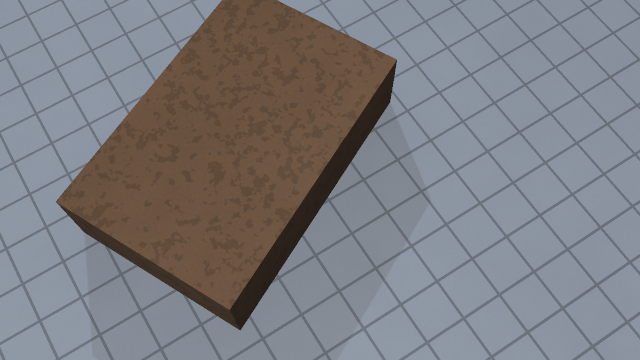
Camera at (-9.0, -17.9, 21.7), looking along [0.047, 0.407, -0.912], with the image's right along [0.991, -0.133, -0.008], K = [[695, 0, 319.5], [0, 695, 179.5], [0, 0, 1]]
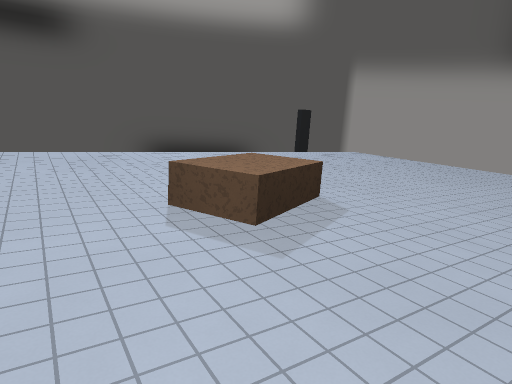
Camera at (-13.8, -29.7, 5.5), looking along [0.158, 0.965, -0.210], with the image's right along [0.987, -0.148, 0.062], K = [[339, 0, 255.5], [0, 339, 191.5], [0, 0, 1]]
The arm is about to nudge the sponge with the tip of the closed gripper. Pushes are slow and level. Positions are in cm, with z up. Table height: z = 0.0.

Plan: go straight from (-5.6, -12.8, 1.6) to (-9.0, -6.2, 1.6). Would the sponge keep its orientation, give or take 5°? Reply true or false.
false
